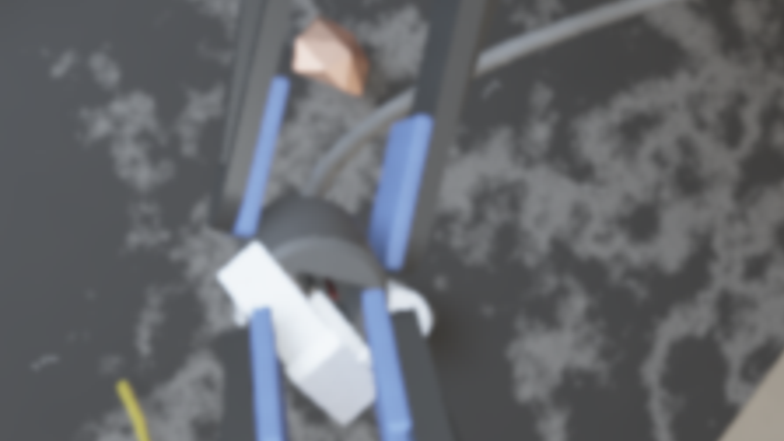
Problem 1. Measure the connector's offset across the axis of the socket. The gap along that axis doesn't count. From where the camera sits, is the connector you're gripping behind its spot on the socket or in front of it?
In front

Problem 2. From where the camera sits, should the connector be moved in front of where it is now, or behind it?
behind

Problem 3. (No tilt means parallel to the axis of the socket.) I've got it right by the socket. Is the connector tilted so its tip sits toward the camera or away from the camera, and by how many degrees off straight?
Tip toward the camera, 21°

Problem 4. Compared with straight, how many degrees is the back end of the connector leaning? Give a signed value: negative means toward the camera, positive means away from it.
+21°

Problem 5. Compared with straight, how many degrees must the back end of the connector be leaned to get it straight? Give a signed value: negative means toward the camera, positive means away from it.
-21°

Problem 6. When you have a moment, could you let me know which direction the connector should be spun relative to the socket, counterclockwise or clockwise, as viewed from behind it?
Counterclockwise

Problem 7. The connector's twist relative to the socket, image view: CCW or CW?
CW

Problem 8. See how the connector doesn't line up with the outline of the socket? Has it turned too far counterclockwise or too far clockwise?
clockwise

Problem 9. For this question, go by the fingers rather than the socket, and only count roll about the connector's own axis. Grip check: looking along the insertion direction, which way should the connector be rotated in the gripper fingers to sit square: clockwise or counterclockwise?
Clockwise

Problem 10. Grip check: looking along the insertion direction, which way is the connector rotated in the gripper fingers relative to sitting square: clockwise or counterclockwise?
Counterclockwise

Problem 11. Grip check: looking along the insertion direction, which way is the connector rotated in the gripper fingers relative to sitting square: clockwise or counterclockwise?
Counterclockwise

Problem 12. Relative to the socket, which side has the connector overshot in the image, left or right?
Left

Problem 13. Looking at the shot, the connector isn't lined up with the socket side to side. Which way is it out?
Left

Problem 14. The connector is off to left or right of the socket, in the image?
Left

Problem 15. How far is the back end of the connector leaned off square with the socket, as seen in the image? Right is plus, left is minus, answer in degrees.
17°

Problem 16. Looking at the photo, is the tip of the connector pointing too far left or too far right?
It's pointing too far left.

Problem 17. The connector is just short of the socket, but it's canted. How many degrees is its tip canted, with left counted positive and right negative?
+17°
